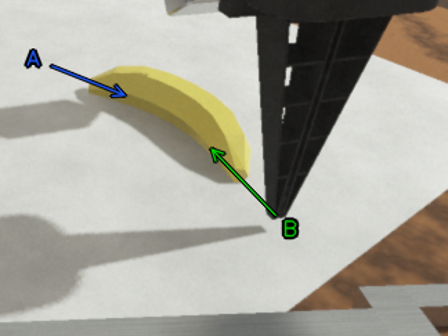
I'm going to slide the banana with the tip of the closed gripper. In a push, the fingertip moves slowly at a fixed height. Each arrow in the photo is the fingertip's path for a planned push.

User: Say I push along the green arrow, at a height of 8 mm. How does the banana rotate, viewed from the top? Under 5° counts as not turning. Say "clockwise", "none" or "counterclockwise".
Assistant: none
